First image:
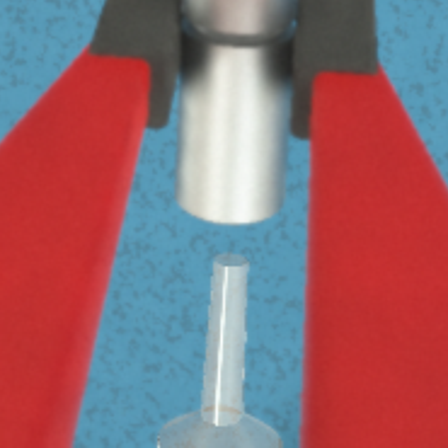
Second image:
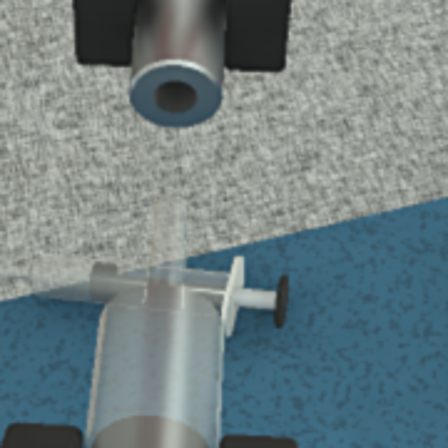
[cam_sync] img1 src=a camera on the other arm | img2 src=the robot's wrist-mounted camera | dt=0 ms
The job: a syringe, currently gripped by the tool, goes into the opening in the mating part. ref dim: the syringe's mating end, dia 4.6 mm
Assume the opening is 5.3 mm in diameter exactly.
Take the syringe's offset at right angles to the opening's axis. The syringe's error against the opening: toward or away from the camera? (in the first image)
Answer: Away

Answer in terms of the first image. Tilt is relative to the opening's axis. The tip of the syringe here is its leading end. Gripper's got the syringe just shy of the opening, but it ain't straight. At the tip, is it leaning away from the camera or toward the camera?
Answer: Away
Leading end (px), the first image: (230, 259)
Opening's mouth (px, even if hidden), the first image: (229, 199)
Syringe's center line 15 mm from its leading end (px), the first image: (223, 392)
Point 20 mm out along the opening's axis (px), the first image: (220, 373)
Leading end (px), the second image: (171, 206)
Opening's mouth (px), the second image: (175, 97)
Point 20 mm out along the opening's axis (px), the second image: (166, 223)
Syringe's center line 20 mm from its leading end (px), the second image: (161, 325)
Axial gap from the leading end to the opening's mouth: 10.9 mm
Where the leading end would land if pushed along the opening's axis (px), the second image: (176, 140)
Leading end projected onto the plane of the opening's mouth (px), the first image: (235, 167)

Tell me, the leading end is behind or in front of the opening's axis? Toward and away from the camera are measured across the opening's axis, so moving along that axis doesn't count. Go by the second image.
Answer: Behind

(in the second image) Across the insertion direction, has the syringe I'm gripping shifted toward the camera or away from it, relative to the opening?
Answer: It has shifted away from the camera.
